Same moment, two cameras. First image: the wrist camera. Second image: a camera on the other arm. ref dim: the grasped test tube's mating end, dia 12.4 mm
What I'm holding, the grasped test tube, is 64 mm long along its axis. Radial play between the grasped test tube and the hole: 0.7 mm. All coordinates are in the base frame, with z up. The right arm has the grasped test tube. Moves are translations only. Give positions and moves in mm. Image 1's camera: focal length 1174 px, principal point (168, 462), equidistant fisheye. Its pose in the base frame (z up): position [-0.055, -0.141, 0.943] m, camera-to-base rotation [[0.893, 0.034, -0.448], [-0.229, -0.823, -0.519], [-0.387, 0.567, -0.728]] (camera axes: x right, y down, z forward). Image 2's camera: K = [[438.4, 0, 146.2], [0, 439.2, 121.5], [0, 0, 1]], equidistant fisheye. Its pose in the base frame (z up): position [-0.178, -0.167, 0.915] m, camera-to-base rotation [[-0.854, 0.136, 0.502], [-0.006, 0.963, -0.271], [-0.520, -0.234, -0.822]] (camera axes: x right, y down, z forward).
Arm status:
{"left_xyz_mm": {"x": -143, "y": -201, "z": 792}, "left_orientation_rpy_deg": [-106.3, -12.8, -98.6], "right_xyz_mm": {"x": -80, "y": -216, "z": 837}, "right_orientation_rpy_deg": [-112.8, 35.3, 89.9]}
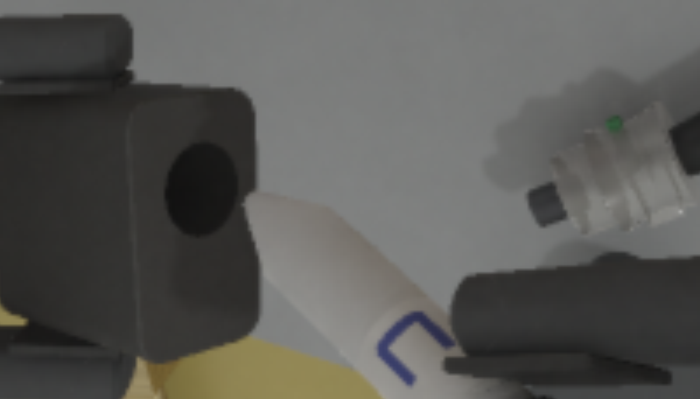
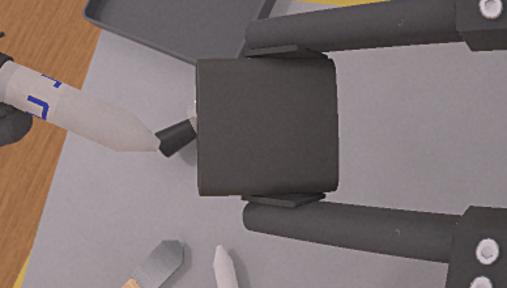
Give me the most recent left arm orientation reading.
[-106.3, -12.8, -98.6]

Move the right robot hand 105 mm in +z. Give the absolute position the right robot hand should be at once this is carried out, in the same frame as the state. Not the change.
{"x": -80, "y": -216, "z": 942}
